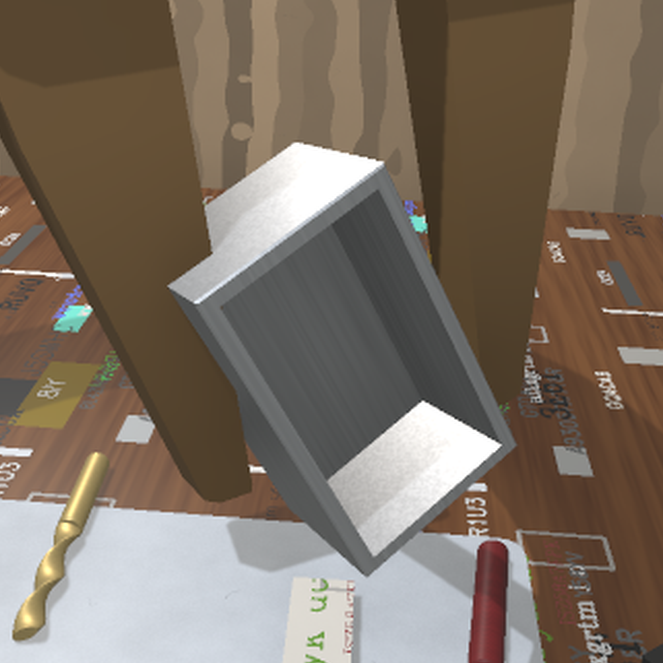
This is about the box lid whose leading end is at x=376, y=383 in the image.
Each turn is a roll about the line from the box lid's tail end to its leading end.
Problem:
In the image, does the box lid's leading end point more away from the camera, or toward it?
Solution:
toward
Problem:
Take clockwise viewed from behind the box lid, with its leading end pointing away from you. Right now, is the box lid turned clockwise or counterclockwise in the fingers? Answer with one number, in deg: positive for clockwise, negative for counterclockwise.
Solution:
21.9
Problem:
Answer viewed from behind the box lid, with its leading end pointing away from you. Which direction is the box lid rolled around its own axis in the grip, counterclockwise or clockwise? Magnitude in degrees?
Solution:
21.9 degrees clockwise
